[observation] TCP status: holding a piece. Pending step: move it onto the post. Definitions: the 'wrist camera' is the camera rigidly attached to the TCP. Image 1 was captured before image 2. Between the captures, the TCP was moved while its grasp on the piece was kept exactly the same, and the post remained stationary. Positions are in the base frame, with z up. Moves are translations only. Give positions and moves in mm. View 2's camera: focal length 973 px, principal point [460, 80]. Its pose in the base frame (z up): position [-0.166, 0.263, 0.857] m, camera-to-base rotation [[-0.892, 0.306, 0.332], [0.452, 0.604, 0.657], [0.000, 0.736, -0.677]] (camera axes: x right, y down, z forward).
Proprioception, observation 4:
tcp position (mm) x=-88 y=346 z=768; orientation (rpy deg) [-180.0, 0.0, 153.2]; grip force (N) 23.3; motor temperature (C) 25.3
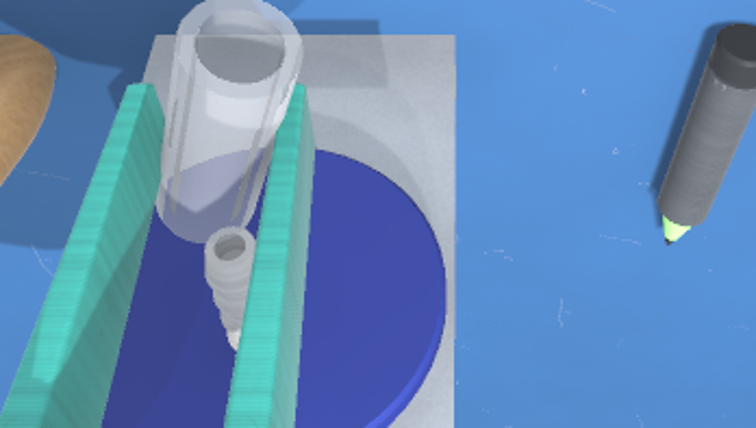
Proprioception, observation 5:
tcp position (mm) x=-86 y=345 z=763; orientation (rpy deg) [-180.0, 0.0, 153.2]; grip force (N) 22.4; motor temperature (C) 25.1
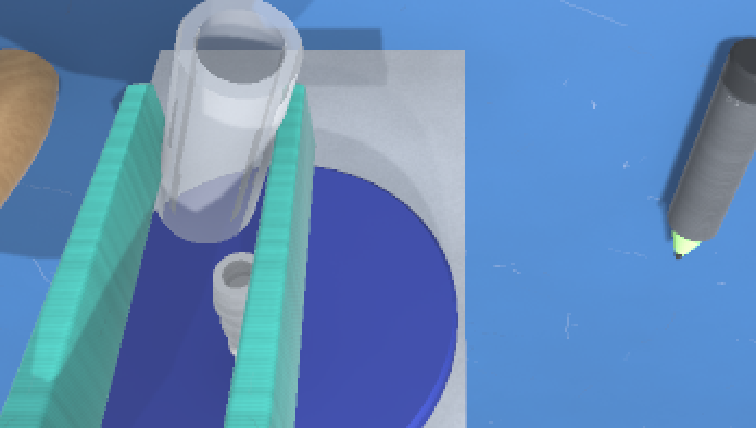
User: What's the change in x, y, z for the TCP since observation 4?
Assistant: x=2 y=-1 z=-5

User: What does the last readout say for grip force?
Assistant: 22.4 N
